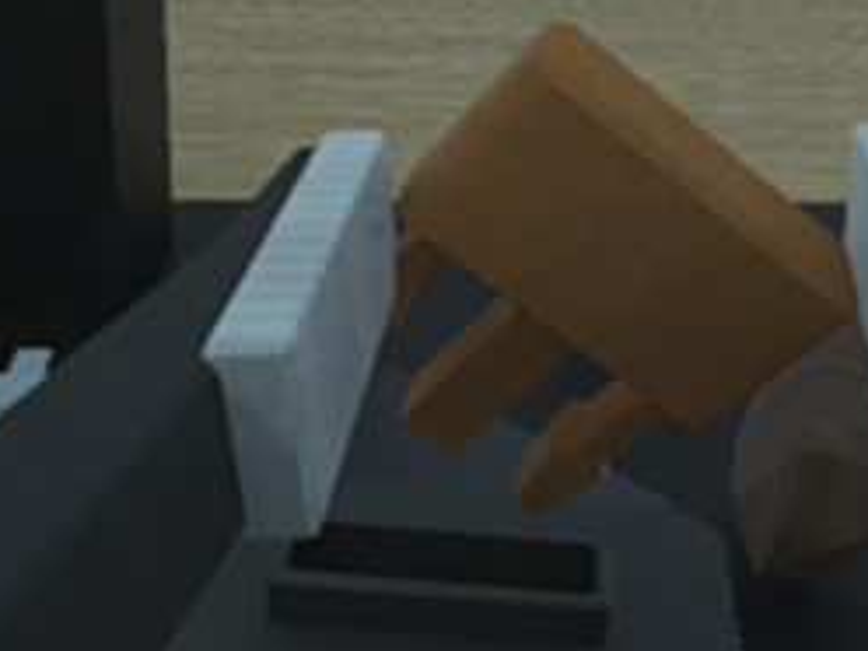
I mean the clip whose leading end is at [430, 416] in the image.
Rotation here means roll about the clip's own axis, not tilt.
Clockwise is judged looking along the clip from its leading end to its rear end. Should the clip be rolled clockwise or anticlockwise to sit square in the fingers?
Clockwise
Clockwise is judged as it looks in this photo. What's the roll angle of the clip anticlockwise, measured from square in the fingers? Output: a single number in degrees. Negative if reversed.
-9.3
